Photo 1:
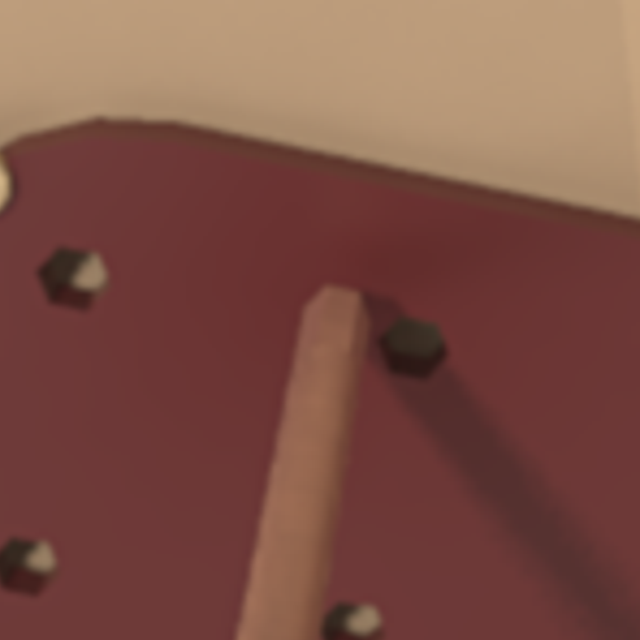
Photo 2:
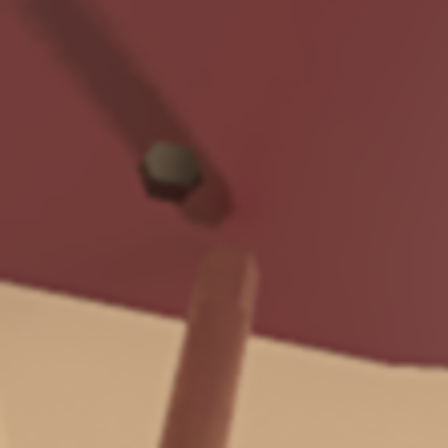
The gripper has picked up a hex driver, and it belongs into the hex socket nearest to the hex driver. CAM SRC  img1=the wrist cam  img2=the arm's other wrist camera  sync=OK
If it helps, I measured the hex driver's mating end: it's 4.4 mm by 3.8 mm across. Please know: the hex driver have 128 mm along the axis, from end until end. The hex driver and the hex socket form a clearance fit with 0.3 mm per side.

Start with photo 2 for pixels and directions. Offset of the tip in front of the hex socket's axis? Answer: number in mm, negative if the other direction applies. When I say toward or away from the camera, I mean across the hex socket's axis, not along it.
-4

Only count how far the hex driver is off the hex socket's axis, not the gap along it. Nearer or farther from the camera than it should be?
farther

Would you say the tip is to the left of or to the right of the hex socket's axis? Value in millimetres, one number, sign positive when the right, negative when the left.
6

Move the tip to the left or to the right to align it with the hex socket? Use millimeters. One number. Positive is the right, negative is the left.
-6
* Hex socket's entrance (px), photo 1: (413, 348)
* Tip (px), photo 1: (337, 313)
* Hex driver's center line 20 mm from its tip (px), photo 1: (314, 442)
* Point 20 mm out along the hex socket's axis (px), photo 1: (396, 476)
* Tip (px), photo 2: (229, 268)
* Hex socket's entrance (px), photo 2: (170, 173)
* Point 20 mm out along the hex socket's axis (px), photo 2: (140, 285)
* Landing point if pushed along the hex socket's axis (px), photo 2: (236, 238)
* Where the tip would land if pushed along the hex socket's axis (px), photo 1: (343, 281)
